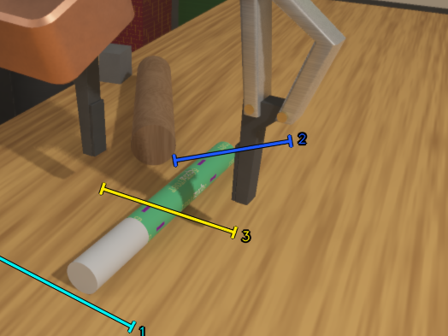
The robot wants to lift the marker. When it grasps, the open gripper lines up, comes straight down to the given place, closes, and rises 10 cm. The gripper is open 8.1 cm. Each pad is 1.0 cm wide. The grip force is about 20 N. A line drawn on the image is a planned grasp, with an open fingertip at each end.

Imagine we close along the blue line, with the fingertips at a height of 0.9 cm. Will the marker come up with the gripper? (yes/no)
no
